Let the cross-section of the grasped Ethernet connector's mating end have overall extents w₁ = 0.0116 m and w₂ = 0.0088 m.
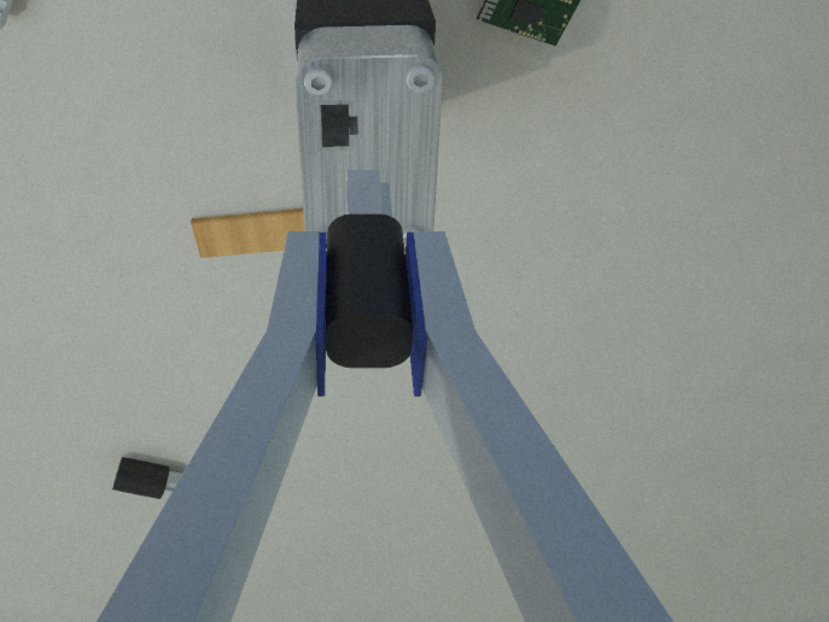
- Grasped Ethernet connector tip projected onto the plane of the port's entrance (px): [357, 126]
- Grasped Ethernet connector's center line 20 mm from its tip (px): [365, 257]
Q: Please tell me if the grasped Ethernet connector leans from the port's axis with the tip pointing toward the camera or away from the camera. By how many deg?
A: Toward, 3.4°
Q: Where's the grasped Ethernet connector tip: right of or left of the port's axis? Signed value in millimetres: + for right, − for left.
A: 5
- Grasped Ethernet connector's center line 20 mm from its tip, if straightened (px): [367, 252]
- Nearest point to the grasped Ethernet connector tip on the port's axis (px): [336, 190]
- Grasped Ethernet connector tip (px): [362, 190]
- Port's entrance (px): [335, 125]
